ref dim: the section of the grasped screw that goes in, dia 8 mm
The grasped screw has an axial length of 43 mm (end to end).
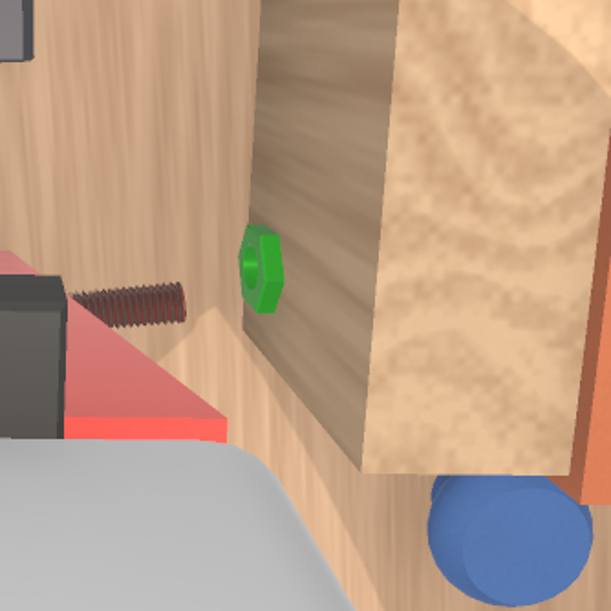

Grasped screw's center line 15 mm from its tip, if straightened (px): (102, 301)
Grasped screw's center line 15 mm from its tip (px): (102, 309)
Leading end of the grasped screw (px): (181, 302)

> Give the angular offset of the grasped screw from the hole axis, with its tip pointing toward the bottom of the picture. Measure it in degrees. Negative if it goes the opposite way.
-6
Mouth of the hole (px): (250, 267)
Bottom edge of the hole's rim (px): (251, 291)
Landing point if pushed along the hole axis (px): (247, 302)

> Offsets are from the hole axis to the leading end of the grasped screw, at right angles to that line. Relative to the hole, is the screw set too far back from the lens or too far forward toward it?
Too far back from the lens, 2.8 mm.
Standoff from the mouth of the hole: 12.3 mm
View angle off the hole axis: 73 degrees
